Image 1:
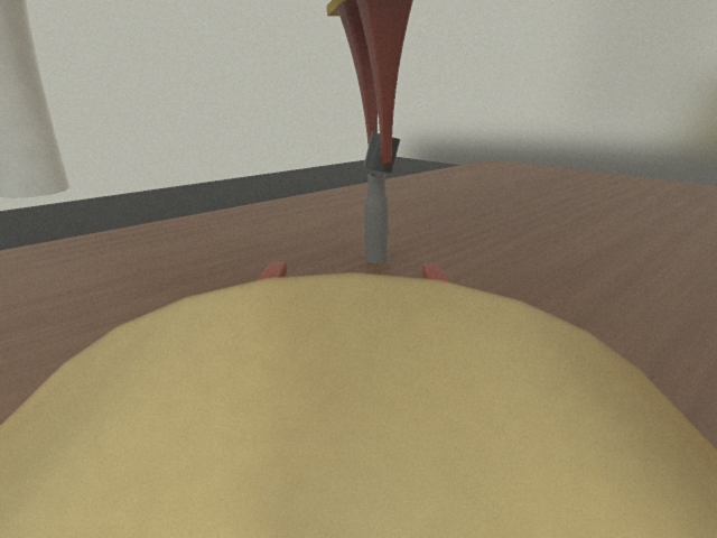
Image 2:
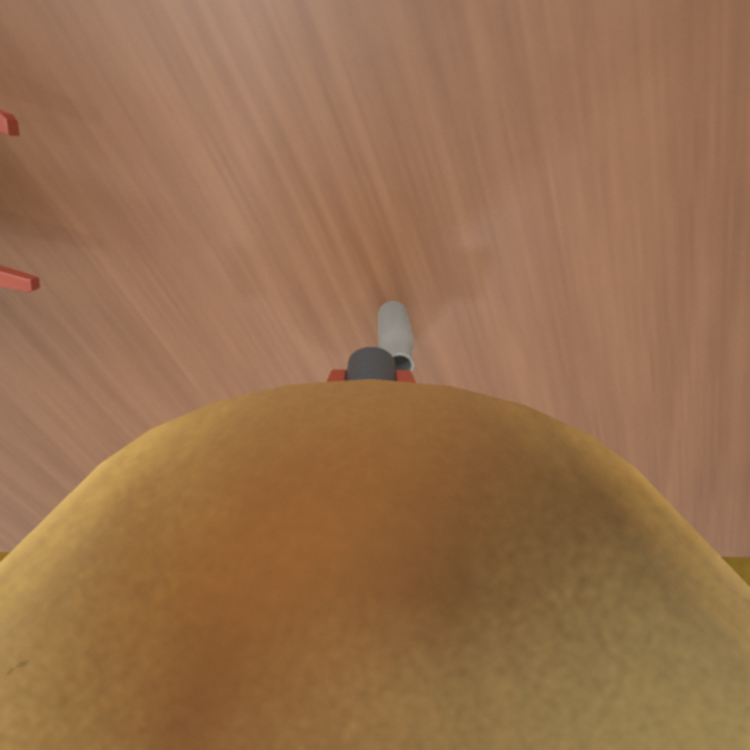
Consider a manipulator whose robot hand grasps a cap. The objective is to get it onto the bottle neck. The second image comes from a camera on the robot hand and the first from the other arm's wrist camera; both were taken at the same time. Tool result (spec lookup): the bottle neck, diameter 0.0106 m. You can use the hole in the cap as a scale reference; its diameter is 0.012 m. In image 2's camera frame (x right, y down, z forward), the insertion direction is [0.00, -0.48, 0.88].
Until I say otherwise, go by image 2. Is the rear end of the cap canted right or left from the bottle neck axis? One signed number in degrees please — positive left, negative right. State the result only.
2

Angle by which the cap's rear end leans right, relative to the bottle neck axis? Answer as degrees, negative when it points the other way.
-2

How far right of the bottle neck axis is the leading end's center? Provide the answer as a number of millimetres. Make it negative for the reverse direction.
-10

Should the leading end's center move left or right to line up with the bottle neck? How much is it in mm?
right, 10 mm

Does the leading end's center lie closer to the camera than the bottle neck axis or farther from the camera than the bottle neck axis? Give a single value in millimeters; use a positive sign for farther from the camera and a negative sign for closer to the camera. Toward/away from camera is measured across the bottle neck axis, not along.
-4

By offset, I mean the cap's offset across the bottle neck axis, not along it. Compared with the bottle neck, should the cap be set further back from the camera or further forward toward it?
Further back

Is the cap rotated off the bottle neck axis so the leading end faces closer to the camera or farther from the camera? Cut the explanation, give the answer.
closer
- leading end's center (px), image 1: (377, 169)
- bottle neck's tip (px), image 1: (376, 174)
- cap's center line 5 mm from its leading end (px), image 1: (379, 160)
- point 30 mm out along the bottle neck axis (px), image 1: (376, 121)
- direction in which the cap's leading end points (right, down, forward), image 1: [-0.24, 0.92, 0.32]
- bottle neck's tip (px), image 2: (399, 366)
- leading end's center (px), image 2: (371, 364)
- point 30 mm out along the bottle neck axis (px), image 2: (405, 413)
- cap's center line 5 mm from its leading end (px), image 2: (371, 374)
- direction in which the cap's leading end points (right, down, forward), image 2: [0.01, -0.69, 0.72]
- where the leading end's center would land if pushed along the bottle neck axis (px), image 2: (371, 358)
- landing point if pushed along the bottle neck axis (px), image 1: (377, 178)

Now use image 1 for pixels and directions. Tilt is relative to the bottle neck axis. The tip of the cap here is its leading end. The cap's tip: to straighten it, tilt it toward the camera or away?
Away, by 5°.
